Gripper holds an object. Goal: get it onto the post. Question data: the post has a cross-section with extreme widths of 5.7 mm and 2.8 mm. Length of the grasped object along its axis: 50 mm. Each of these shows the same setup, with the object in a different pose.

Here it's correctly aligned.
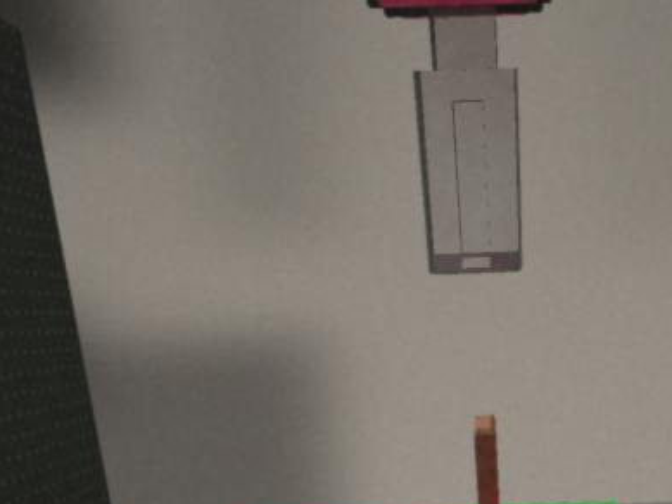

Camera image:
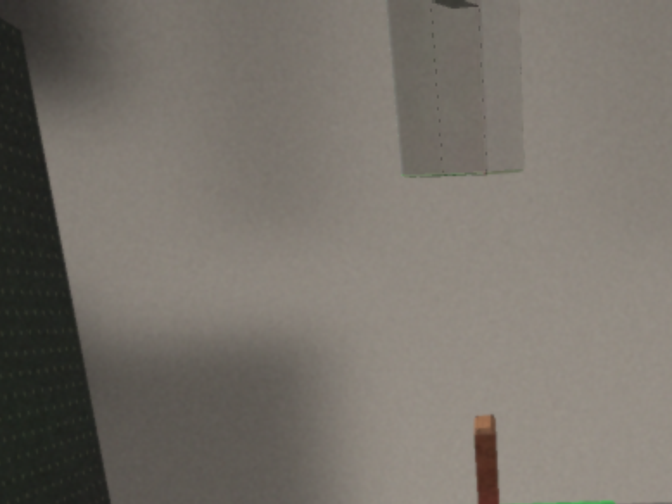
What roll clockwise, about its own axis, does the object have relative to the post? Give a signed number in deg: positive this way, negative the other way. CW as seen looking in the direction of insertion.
20
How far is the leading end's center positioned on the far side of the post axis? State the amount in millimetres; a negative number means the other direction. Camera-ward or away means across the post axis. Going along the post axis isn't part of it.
4
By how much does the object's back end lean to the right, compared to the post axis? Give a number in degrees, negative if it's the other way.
0
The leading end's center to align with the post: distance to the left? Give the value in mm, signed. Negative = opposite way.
-1

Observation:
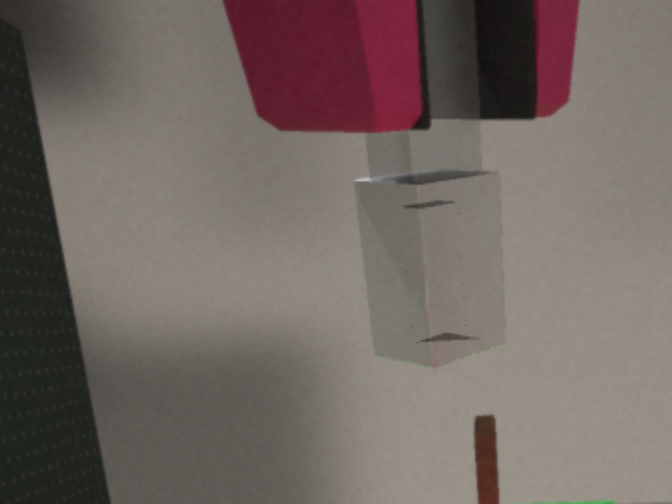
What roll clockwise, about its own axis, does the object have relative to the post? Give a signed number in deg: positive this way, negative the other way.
41
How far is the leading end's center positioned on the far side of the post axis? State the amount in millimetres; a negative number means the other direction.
0
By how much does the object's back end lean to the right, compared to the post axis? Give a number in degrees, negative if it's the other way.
0
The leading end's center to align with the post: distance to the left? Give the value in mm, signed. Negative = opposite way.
-5

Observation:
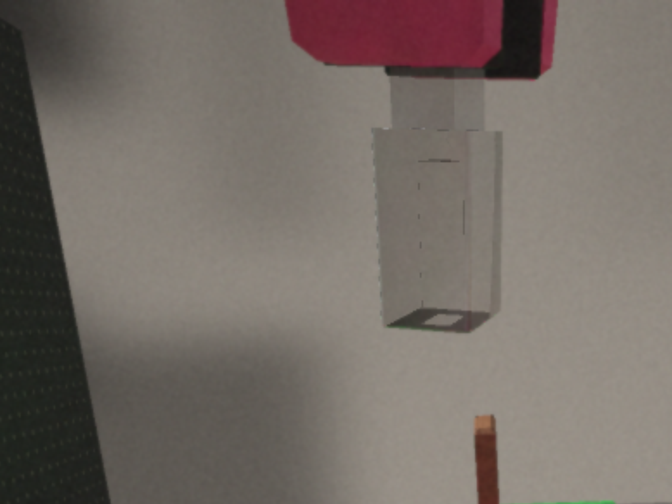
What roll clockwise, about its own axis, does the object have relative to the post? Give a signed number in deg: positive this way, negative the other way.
15
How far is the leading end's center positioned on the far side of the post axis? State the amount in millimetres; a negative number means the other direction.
-5
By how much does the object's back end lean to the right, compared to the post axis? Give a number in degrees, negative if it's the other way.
3
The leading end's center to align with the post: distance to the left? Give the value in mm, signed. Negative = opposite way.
-4
